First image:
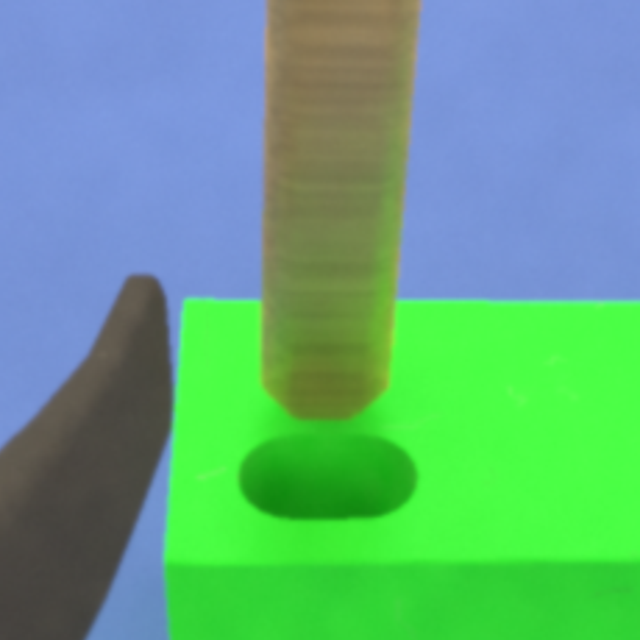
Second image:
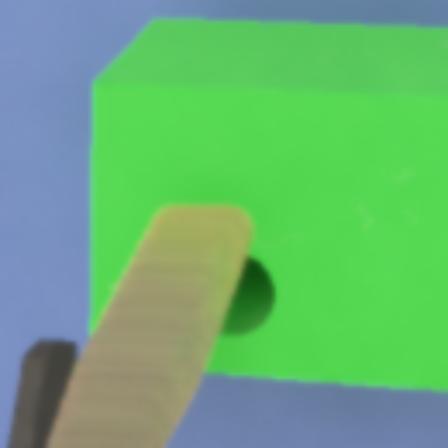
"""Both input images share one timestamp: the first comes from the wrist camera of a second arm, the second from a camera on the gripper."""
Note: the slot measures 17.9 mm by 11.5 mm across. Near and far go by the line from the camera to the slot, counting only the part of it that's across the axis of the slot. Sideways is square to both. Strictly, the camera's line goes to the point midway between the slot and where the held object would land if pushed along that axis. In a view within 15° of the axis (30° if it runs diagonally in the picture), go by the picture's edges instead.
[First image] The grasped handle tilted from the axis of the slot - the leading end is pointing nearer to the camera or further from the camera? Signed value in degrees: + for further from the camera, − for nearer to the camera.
1
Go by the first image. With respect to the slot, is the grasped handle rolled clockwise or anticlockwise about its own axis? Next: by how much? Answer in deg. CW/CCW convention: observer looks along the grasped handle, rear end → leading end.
Anticlockwise, 2°
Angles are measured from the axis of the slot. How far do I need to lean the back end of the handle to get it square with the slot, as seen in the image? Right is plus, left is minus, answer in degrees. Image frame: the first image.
-2°
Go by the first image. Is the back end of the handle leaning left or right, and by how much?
Right, 2°
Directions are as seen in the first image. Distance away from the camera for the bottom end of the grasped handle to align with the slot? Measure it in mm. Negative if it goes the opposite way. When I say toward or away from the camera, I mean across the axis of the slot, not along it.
-9.5
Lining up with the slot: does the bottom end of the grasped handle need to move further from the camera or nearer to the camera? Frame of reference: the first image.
Nearer
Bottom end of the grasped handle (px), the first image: (323, 406)
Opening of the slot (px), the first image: (328, 476)
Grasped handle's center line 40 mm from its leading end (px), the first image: (339, 89)
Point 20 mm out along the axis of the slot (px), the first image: (330, 326)
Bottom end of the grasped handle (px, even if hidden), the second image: (206, 221)
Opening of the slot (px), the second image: (206, 292)
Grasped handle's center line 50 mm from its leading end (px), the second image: (143, 361)
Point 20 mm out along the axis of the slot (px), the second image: (180, 343)
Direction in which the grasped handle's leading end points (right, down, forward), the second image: [0.24, -0.45, 0.86]
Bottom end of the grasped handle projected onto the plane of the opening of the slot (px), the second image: (206, 220)
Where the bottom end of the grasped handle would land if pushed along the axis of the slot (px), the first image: (323, 407)
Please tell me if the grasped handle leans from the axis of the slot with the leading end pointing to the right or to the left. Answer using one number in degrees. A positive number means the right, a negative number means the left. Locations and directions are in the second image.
-2
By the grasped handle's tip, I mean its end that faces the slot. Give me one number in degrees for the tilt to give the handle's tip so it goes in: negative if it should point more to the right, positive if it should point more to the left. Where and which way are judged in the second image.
-2°
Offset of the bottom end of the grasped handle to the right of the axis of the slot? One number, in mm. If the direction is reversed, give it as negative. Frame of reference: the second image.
-4.5
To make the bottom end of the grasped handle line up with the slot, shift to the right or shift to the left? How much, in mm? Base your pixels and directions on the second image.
Right, 4.5 mm
